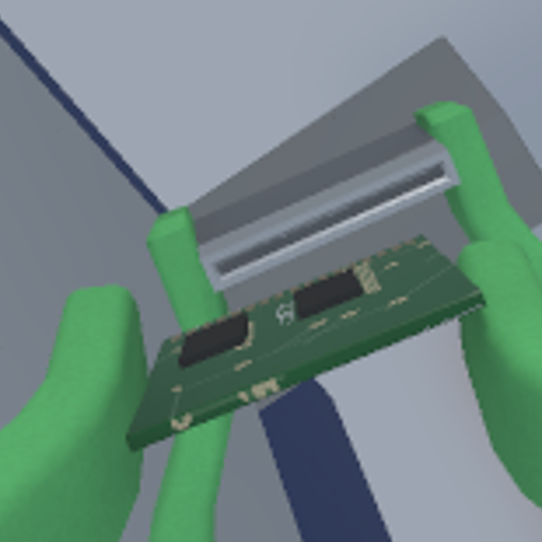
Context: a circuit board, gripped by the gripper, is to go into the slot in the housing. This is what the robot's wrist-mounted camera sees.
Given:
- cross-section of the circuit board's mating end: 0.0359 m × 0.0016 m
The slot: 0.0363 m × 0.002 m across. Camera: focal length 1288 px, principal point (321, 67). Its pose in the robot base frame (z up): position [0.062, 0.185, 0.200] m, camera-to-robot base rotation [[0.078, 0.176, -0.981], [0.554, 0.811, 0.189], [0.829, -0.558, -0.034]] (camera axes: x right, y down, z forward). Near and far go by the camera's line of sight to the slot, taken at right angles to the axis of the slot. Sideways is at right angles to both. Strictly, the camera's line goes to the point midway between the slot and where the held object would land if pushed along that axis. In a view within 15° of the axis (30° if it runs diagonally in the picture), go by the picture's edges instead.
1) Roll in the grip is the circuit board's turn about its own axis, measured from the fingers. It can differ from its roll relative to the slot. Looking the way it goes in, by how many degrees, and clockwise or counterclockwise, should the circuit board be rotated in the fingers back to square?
It should be rotated 15° clockwise back to square.
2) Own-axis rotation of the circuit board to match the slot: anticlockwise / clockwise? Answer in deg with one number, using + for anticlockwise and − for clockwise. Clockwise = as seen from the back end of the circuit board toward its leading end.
+1
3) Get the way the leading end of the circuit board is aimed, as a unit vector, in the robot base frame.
[-0.98, 0.18, -0.08]
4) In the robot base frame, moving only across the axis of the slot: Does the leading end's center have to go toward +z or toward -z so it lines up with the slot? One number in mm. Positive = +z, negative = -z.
+8.6
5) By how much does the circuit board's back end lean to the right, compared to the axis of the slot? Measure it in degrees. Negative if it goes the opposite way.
-1
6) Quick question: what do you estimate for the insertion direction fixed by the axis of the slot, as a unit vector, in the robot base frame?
[-1.00, 0.00, -0.08]
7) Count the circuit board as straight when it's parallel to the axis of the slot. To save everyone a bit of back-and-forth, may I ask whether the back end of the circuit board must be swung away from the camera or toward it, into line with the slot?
Away
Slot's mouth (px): (331, 220)
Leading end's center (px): (295, 292)
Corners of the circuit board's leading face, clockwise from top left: (163, 340), (421, 234), (426, 245), (168, 351)
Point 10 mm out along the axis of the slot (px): (342, 238)
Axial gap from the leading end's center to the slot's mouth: 23.7 mm
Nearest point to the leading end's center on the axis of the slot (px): (359, 266)
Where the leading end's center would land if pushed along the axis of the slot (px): (276, 243)
